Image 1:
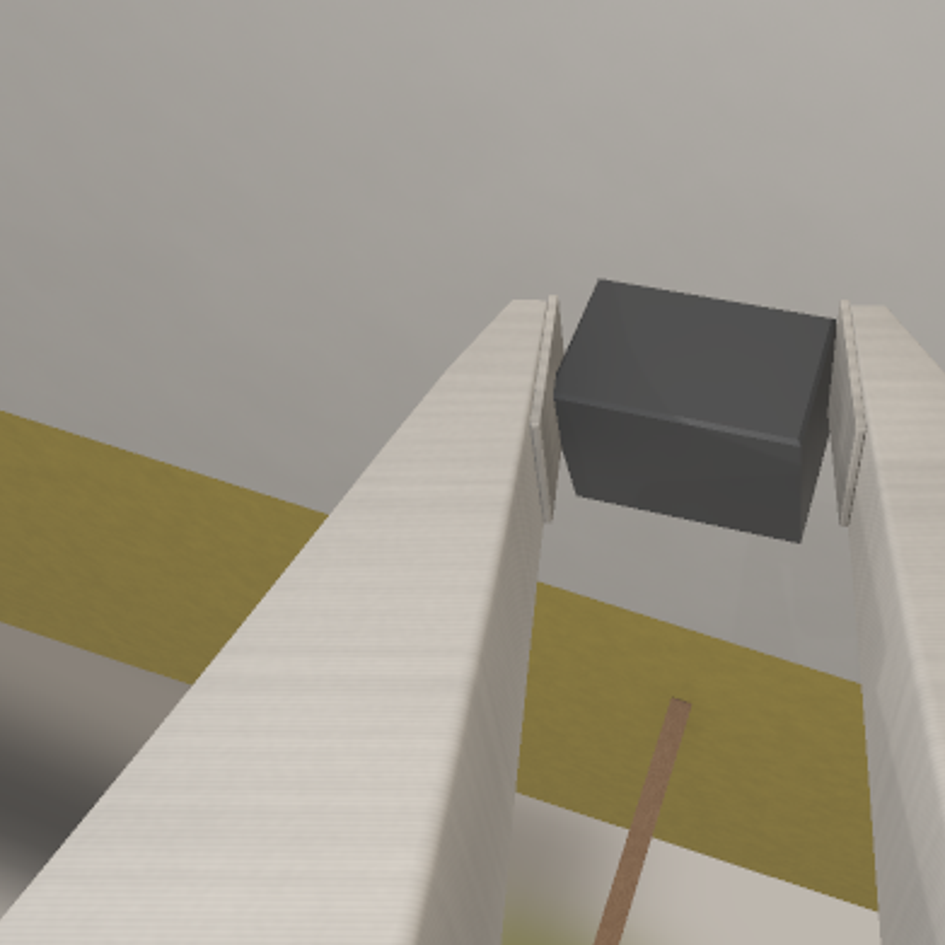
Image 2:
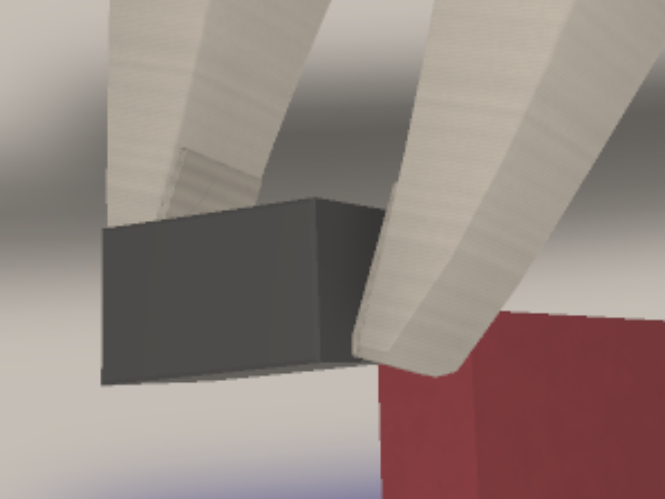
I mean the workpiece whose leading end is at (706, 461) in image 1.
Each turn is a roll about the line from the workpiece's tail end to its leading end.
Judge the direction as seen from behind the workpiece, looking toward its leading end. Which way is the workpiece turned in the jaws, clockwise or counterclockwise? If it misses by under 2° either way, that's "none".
clockwise

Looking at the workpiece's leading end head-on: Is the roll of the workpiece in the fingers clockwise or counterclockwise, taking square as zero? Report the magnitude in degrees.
16° counterclockwise
